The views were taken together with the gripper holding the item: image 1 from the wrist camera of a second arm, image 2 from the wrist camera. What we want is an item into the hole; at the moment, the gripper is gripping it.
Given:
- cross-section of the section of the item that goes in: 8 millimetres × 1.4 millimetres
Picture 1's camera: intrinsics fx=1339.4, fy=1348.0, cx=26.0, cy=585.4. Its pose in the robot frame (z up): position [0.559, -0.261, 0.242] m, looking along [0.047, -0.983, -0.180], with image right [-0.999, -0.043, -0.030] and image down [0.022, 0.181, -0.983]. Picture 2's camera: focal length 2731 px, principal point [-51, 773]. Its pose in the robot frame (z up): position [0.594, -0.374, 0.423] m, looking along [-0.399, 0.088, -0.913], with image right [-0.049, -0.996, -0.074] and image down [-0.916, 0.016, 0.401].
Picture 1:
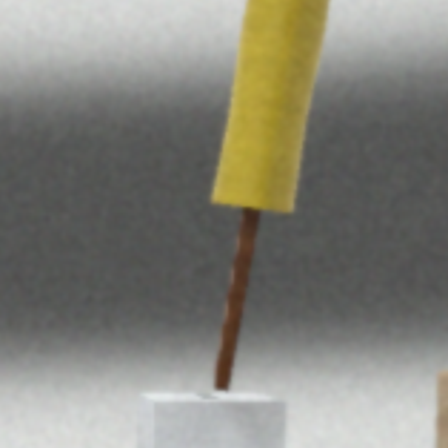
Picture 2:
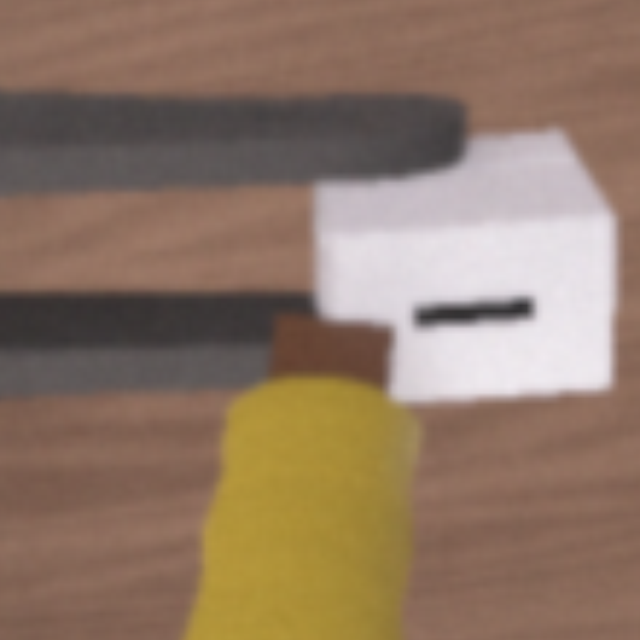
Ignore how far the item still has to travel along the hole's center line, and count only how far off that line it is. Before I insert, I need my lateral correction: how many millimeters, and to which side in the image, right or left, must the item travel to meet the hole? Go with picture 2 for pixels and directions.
9.1 mm, right

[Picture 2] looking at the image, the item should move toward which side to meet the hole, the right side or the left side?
the right side

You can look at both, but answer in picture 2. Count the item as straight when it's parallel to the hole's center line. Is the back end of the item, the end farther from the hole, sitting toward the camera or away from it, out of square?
Away from it

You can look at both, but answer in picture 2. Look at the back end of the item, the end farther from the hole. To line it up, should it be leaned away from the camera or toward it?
Toward it

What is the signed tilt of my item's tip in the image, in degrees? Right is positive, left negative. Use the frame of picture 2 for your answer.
8.5°

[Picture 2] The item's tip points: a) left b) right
b
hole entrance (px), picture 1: [207, 396]
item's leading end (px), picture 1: [220, 384]
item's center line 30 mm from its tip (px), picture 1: [283, 29]
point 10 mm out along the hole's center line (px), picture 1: [209, 291]
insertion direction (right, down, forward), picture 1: [0.00, 0.98, 0.18]
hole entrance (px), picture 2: [473, 312]
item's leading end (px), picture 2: [336, 327]
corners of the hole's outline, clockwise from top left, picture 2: [411, 305], [535, 296], [535, 320], [412, 328]
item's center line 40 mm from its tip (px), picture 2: [297, 621]
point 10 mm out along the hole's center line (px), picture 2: [489, 355]
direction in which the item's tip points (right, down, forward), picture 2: [0.17, -0.55, 0.82]
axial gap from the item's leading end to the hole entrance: 1.4 mm
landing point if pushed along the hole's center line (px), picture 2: [335, 321]
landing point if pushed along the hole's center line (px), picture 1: [220, 400]

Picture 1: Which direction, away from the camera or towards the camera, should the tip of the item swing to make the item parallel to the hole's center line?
towards

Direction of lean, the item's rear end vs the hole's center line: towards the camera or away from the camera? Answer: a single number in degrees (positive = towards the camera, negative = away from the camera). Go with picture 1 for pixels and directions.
5.7
